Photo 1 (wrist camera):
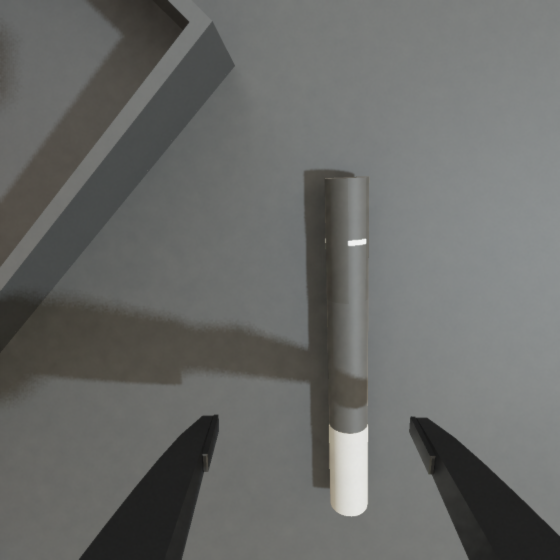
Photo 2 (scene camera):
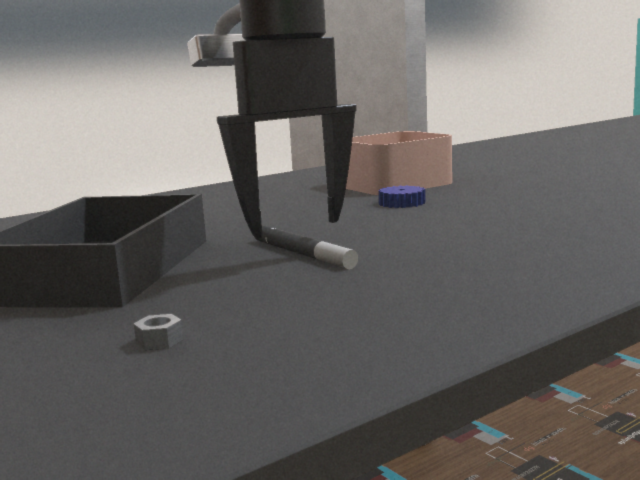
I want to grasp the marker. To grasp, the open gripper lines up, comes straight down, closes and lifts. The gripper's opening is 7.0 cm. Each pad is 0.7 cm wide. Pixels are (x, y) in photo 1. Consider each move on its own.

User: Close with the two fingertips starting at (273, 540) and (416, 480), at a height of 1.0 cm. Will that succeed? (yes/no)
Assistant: no

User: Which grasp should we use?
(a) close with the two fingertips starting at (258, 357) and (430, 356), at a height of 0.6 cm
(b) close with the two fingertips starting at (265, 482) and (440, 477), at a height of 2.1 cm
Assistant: (a)

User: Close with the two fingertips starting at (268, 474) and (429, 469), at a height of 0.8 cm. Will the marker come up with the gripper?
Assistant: Yes.

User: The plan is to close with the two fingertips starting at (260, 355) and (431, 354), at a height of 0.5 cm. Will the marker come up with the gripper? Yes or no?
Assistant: Yes

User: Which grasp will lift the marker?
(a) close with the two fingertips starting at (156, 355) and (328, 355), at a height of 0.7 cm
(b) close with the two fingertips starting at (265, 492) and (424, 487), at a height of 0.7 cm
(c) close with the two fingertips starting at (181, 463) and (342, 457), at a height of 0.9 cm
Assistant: (b)

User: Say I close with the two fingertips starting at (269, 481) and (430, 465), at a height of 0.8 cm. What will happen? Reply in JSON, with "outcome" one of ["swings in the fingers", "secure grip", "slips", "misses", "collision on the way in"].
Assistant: {"outcome": "secure grip"}

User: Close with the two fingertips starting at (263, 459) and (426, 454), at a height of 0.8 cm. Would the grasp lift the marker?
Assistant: Yes
